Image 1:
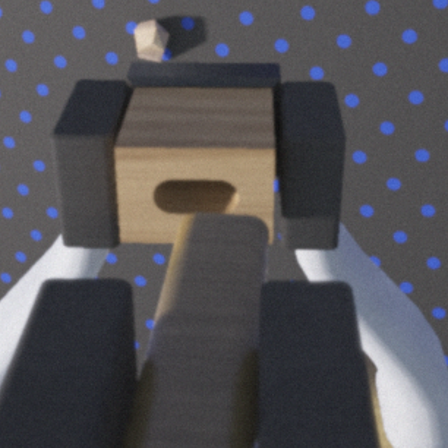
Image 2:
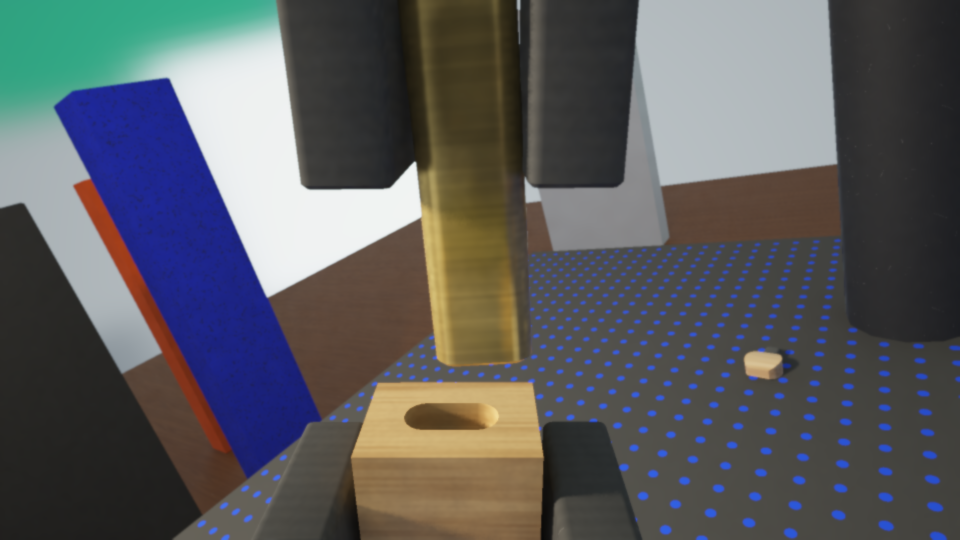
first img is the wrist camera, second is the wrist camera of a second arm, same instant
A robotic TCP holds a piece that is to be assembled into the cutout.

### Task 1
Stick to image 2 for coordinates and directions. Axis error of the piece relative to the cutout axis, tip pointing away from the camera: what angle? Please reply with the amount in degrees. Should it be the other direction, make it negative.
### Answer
-1

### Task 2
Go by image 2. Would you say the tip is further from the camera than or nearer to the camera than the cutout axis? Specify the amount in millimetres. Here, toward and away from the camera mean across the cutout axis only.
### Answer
Further, 0.4 mm

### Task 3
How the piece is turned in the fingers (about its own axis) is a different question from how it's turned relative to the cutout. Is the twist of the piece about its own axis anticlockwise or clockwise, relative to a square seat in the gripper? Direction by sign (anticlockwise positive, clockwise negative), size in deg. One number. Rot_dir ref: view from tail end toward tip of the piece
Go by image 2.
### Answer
0

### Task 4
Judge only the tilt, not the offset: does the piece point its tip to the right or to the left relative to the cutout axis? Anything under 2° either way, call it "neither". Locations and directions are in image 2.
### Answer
Right

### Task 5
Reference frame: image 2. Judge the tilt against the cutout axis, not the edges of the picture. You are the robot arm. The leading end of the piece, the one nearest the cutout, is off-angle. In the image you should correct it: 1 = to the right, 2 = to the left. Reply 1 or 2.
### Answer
2

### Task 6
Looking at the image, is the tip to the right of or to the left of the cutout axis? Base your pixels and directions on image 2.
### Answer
Right

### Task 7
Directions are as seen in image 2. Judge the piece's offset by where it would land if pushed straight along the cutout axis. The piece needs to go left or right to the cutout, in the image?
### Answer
Left
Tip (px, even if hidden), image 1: (224, 228)
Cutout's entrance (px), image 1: (195, 197)
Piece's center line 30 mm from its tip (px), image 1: (193, 416)
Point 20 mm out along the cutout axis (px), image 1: (183, 293)
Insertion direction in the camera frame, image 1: [0.00, -0.38, 0.93]
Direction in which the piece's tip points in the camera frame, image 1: [0.06, -0.36, 0.93]
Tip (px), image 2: (484, 356)
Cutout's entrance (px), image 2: (451, 415)
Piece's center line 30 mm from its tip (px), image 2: (464, 98)
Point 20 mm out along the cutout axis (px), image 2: (445, 267)
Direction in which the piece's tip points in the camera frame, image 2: [0.07, 0.94, 0.33]
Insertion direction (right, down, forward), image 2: [0.01, 0.94, 0.34]
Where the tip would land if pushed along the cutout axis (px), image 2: (485, 413)
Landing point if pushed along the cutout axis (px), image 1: (226, 193)
